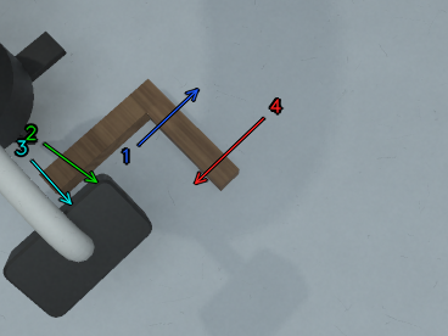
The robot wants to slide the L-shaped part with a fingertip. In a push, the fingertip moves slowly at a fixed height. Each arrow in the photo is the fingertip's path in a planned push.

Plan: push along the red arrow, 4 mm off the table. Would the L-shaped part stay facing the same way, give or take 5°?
No
